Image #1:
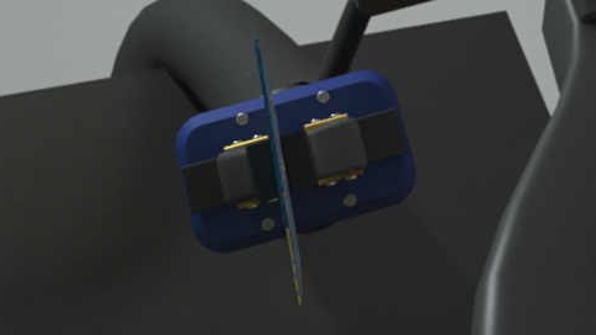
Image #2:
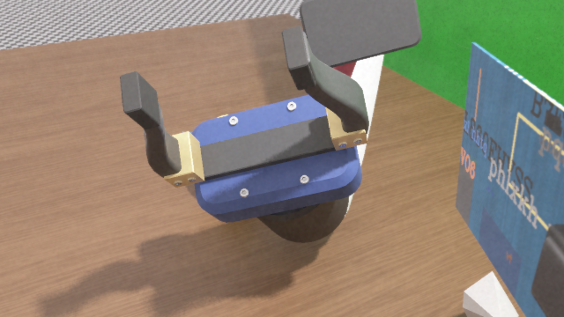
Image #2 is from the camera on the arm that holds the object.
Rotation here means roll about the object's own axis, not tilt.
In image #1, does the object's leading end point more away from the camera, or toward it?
toward

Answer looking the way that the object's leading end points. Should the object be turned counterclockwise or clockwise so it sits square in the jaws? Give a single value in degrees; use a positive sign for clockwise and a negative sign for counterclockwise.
4
